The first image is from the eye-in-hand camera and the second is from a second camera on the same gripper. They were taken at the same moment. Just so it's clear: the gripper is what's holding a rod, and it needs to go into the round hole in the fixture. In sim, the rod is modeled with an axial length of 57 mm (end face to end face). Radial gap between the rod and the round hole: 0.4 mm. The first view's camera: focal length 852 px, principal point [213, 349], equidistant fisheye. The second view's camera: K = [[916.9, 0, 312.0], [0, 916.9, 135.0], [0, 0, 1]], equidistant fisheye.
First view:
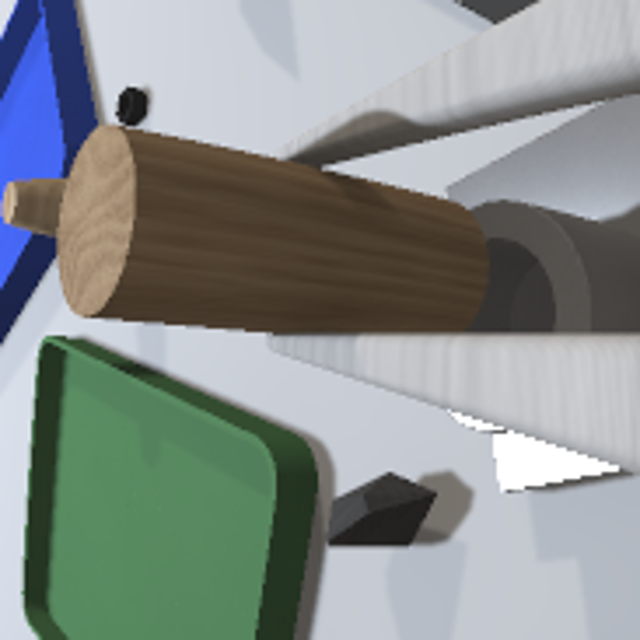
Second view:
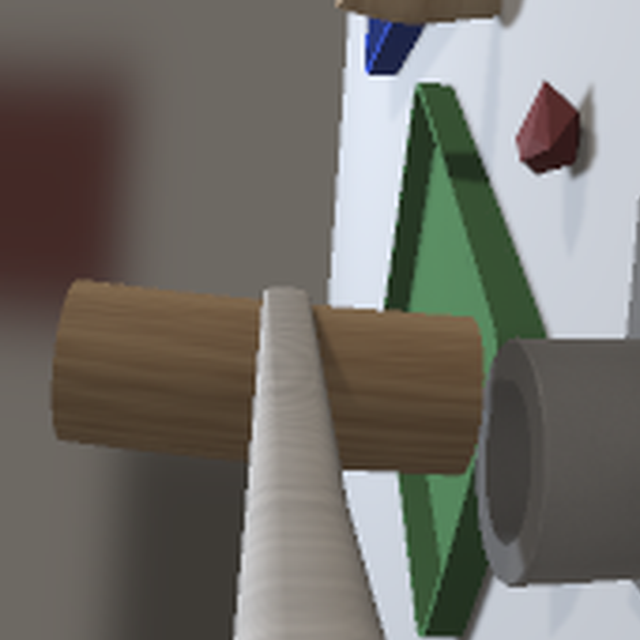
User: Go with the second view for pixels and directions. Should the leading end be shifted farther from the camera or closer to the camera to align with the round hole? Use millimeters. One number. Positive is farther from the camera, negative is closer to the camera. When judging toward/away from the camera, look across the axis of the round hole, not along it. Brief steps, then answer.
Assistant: The second view: leading end at [463, 396], round hole at [506, 462]
The first view: leading end at [432, 272], round hole at [492, 315]
Let g be the gap along the axis, d the offset away from the second view's camera, and s the offset downward in the second view
s ≈ -9.7 mm
In the second view it looks 6.3 mm out along the axis: 0.96 g + 0.27 d + 0.01 s = 6.3
In the first view it looks -6.0 mm across the axis (down is positive): 0.63 d + 0.78 s = -6.0
Solving: g = 6.0 mm, d = 2.5 mm
Answer: -2.5
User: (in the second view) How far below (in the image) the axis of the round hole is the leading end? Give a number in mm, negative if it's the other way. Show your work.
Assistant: Leading end at [463, 396], round hole at [506, 462]
Gap along the axis ≈ 5.9 mm
Pushed straight in, it lands at [503, 396]
Its miss has a component of 65.9 px up in the image
Scale that way ≈ 6.82 px/mm
Offset = 65.9 / 6.82 = 9.7 mm
Answer: -9.7
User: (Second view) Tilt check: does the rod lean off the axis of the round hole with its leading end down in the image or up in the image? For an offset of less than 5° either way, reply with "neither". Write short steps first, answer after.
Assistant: Leading end at [463, 396]
50 mm back along its center line: [117, 366]
If it were straight, that would be at [116, 379]
The difference has a component of 13.2 px up in the image
At about 6.93 px/mm, that's 13.2 / 6.93 = 1.9 mm
Its back end leans asin(1.9 / 50) = 2° that way, so its leading end points down in the image
Answer: neither
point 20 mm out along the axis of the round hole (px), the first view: [401, 308]
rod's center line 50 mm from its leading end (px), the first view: [143, 227]
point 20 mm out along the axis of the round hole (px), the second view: [367, 461]
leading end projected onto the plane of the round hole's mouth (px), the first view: [457, 275]
